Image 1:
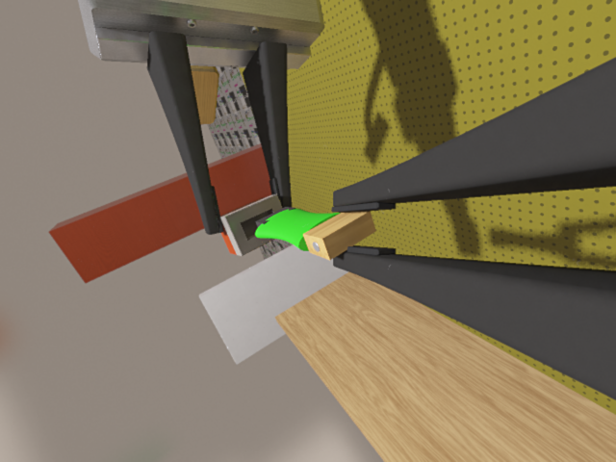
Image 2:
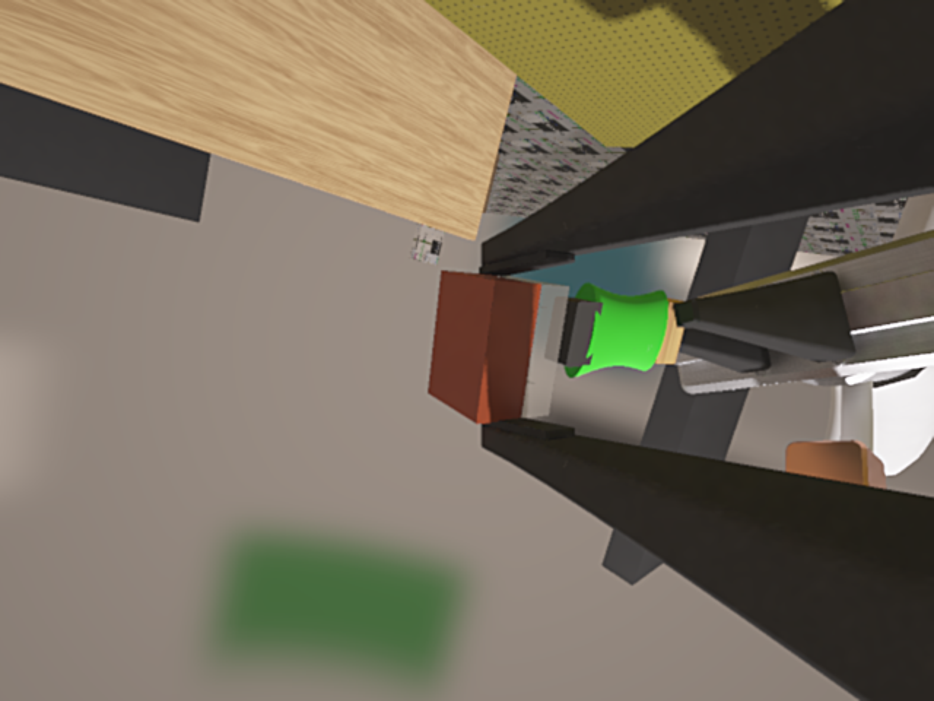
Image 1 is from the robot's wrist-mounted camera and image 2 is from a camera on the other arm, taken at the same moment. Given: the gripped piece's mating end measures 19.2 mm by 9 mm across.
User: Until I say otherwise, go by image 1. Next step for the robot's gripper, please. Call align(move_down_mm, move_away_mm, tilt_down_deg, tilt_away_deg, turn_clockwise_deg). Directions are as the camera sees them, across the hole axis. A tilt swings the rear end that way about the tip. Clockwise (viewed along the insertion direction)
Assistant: align(1.1, -3.0, -6, -2, 1)
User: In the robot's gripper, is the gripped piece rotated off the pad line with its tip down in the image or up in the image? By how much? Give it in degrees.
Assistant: up, 5.3°
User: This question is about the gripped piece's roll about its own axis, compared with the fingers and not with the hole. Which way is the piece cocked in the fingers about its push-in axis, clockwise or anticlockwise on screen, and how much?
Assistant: anticlockwise, 25.8°
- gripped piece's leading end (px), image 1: (273, 221)
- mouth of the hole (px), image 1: (260, 224)
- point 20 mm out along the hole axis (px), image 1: (274, 223)
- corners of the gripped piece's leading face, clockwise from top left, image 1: (255, 221), (284, 207), (289, 221), (261, 235)
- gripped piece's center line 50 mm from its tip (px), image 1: (325, 230)
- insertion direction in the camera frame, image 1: [-0.49, 0.01, 0.87]
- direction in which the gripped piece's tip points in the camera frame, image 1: [-0.52, -0.09, 0.85]
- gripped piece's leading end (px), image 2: (560, 331)
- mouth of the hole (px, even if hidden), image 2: (529, 342)
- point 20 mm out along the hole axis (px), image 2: (578, 342)
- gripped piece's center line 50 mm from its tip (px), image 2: (649, 330)
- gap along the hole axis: 0.012 m
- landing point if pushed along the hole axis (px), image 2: (530, 331)
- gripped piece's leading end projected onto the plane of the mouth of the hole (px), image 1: (265, 222)
